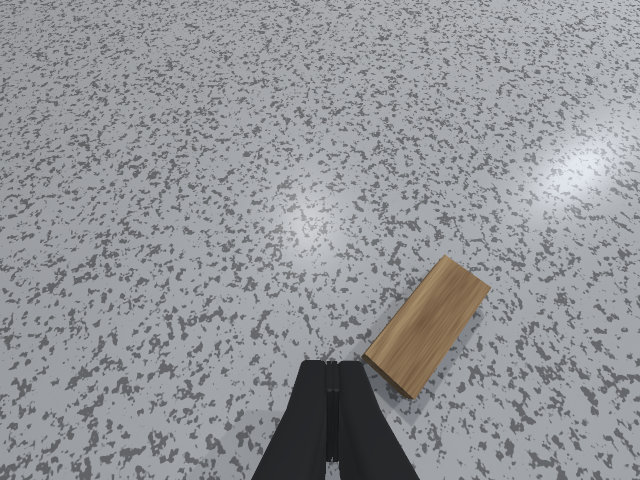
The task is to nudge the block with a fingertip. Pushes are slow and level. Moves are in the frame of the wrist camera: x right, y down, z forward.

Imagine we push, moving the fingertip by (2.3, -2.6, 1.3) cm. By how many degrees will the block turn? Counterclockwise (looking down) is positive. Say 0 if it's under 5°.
-29

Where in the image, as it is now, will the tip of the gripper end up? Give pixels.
(384, 311)

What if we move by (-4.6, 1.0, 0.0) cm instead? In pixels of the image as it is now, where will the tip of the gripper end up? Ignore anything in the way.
(207, 416)

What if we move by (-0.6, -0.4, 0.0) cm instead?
(314, 381)
